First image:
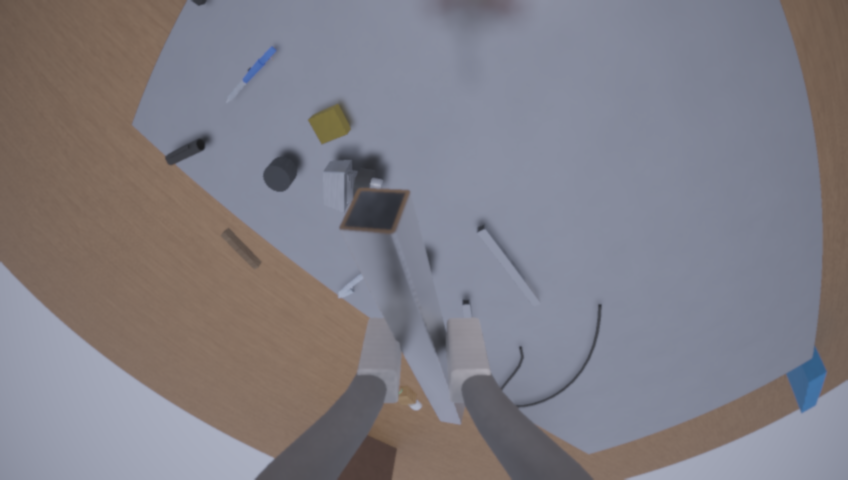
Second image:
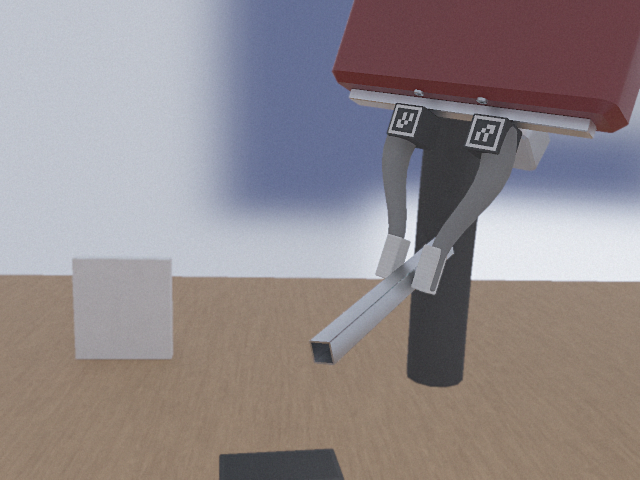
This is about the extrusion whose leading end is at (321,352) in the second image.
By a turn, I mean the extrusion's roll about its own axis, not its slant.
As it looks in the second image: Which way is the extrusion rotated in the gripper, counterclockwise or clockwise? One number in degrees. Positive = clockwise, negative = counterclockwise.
-14

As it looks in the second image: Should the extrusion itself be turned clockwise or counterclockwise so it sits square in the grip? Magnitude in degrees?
14° clockwise

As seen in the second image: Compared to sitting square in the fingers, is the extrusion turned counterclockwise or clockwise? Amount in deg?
14° counterclockwise

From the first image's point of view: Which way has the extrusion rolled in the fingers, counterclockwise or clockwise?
clockwise
